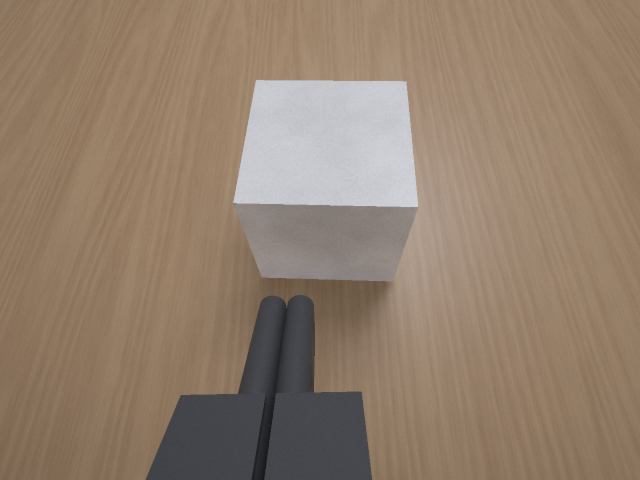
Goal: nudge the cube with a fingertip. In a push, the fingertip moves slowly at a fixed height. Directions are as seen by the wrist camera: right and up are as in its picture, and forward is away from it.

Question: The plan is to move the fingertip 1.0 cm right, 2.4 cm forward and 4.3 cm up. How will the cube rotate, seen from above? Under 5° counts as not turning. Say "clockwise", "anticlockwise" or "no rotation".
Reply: no rotation

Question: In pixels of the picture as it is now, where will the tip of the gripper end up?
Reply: [320, 190]

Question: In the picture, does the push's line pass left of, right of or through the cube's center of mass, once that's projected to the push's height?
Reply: Through it

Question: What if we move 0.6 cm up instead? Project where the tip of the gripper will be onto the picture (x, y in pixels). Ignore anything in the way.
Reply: [288, 297]

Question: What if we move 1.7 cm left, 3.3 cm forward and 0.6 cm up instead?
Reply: [254, 285]
